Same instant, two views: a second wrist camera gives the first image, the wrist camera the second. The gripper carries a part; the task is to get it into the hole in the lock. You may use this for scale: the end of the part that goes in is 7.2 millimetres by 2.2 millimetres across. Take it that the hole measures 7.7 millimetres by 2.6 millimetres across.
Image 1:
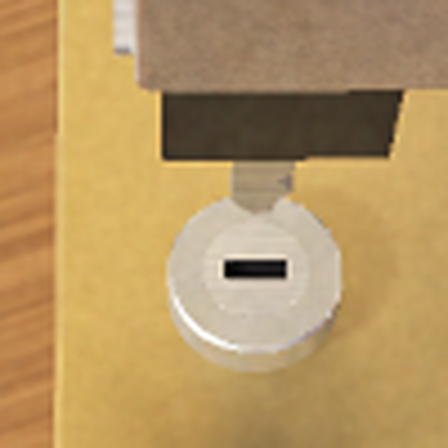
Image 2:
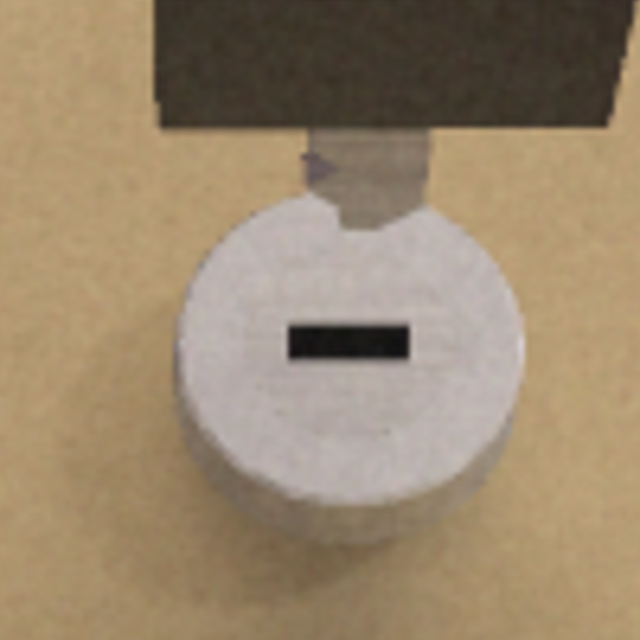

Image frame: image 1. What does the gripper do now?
It's lined up and straight, so guide it straight in.
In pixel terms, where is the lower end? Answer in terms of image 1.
[261, 205]
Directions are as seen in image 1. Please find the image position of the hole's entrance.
[255, 270]
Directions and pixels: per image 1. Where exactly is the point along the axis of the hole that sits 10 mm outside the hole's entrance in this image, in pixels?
[258, 234]
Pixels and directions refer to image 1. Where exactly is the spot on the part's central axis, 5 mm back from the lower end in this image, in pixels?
[263, 185]
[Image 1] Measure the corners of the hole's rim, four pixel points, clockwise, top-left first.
[224, 261], [286, 260], [286, 279], [225, 279]
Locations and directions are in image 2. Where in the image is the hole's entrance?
[349, 342]
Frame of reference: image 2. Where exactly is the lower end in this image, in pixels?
[360, 213]
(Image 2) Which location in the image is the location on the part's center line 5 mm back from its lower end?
[363, 173]
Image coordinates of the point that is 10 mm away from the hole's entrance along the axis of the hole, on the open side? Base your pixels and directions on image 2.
[355, 270]
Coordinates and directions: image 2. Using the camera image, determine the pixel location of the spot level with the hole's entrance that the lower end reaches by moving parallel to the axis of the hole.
[349, 342]
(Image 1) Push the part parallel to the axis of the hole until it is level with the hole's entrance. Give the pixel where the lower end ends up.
[255, 270]
